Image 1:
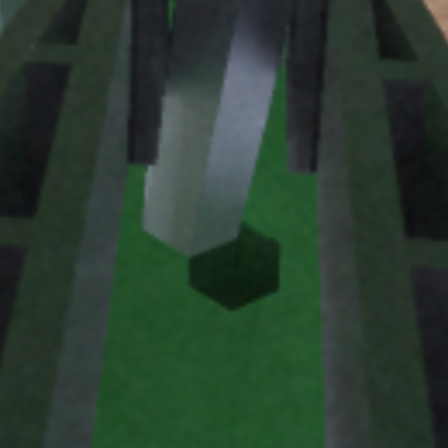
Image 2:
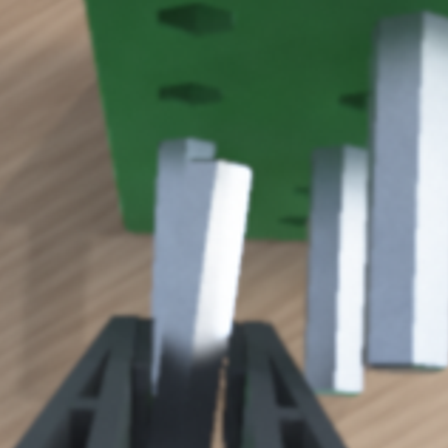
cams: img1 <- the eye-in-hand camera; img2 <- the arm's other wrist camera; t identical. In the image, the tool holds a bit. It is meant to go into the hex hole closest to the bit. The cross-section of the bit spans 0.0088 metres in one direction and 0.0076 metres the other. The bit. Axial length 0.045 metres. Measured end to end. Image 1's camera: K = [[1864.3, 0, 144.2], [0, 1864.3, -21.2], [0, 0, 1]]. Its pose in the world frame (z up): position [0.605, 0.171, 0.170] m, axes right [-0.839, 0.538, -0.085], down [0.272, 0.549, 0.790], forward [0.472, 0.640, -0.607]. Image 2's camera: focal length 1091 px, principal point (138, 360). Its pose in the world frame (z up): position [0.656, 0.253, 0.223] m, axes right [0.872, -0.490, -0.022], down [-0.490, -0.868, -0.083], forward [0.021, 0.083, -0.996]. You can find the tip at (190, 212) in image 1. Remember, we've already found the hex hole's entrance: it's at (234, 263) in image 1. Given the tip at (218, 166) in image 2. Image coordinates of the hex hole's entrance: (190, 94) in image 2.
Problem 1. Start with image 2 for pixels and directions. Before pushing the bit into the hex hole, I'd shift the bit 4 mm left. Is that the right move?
No. Swing the bit's back end 5° right, pivoting on its tip. Then make that move, and push it straight in.
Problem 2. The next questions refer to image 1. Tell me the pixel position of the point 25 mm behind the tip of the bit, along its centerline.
(226, 32)
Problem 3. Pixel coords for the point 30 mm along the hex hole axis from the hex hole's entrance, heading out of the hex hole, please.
(246, 58)
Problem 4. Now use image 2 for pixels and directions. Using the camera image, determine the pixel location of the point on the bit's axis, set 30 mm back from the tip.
(184, 414)
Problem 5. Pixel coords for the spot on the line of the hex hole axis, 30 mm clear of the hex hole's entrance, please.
(178, 340)
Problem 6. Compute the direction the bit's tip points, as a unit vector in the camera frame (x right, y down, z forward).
[0.14, -0.99, 0.08]
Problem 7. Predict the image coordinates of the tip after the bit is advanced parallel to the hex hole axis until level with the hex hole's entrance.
(221, 94)
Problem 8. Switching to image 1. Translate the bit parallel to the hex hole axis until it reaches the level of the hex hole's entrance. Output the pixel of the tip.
(189, 266)
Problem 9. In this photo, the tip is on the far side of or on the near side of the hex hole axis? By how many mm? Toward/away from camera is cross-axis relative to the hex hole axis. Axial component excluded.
0 mm
